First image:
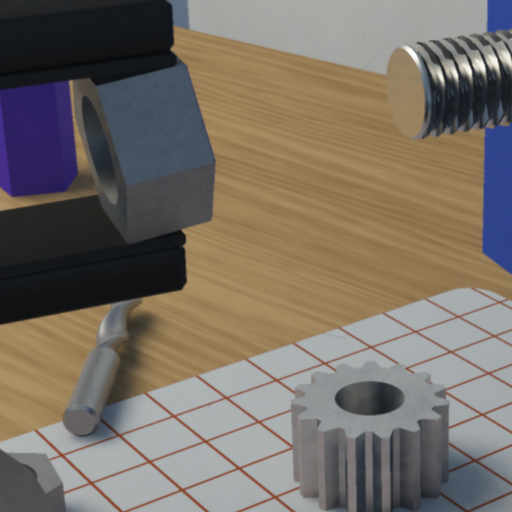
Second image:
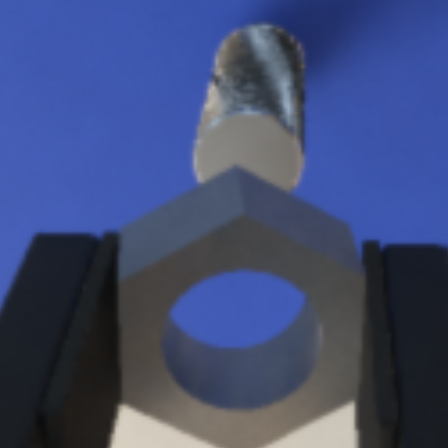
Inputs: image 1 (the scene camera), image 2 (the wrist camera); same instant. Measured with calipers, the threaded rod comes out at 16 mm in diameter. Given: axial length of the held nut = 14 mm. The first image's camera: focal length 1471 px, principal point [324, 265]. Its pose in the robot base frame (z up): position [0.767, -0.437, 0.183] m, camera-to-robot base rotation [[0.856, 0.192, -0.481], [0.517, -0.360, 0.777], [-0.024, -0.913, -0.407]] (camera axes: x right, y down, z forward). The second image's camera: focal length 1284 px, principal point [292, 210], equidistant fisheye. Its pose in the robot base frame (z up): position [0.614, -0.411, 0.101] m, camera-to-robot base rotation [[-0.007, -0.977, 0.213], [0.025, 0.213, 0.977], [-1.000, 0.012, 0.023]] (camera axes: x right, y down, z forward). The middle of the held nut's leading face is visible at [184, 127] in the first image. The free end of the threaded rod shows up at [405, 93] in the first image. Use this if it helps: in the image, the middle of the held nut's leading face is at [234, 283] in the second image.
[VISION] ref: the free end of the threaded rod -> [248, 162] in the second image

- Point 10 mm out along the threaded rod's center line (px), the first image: [348, 101]
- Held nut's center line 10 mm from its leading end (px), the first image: [122, 144]
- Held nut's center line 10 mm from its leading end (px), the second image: [240, 326]
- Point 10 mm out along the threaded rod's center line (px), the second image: [244, 190]
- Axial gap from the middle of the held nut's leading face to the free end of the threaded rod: 37 mm
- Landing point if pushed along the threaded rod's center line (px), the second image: [249, 163]
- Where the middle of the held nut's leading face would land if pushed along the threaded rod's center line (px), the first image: [404, 94]

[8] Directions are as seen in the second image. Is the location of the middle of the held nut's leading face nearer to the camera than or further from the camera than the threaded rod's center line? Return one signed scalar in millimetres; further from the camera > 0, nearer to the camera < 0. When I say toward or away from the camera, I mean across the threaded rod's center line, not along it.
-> 0

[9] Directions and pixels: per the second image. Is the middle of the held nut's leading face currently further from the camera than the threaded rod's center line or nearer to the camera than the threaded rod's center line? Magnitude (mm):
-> 0 mm

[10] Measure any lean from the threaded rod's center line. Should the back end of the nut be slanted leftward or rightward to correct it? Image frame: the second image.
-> It should be slanted leftward.
